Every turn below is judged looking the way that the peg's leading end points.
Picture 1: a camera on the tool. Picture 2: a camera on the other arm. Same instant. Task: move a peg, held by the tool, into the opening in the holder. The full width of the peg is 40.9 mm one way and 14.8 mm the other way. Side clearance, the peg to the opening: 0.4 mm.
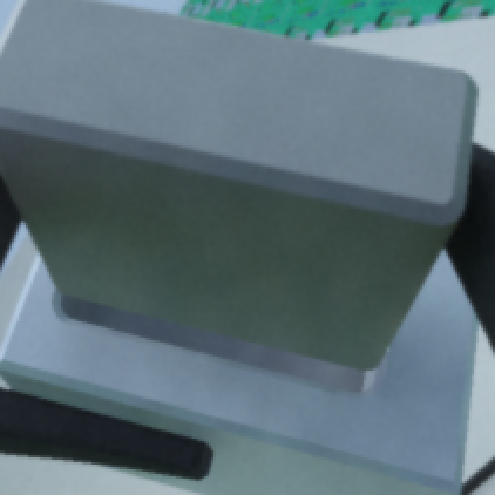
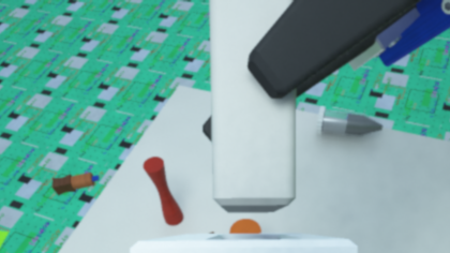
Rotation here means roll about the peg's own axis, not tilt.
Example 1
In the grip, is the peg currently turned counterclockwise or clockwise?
Clockwise
